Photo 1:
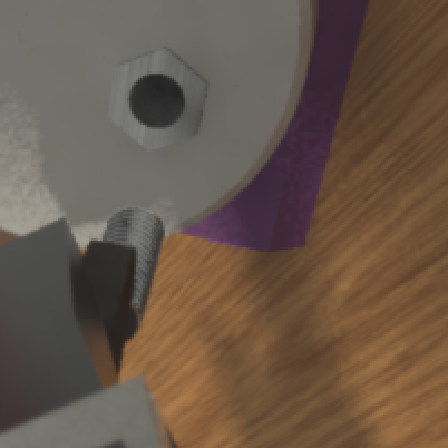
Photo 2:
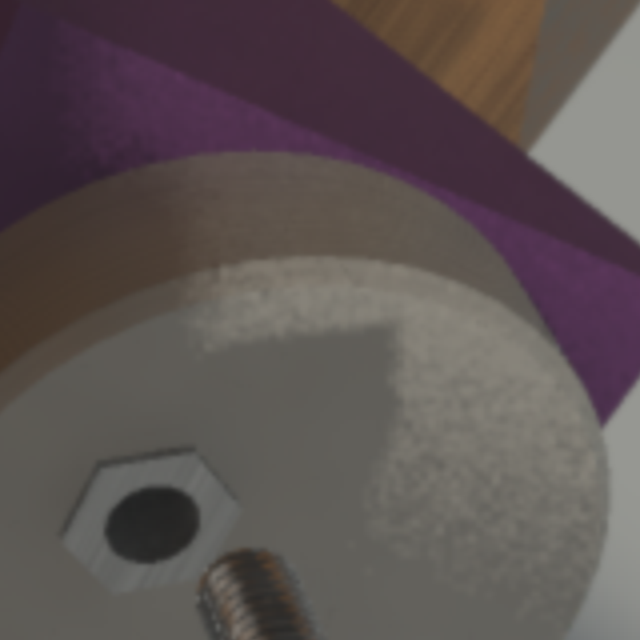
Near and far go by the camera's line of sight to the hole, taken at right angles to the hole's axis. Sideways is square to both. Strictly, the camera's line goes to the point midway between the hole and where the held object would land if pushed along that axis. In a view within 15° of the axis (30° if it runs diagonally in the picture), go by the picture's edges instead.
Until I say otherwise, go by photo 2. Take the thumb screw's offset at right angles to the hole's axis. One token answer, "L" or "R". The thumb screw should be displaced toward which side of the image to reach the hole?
L
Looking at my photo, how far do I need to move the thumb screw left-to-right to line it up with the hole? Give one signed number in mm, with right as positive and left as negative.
-6.4 mm
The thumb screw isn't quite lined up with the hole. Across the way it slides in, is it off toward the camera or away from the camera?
toward
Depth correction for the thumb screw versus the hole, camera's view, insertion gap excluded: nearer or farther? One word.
farther
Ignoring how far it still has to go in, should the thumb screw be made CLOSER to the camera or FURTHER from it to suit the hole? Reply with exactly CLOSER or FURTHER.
FURTHER
